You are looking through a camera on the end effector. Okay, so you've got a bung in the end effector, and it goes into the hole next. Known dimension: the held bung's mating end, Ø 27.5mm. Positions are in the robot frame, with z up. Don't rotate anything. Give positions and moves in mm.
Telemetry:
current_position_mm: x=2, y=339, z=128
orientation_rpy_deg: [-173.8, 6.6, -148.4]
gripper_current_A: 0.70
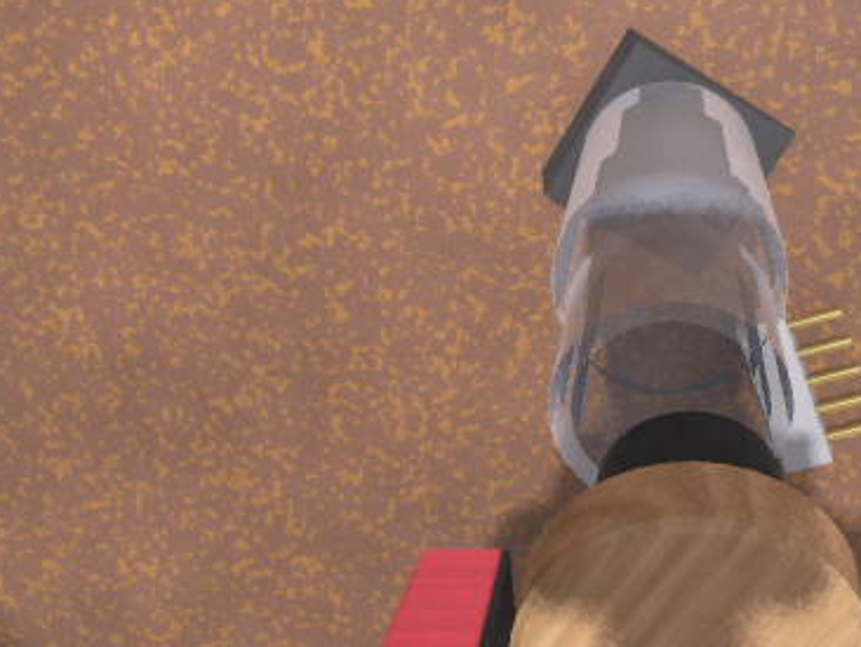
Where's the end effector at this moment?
x=2, y=339, z=128
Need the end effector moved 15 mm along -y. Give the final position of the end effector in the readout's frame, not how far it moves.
x=2, y=324, z=128
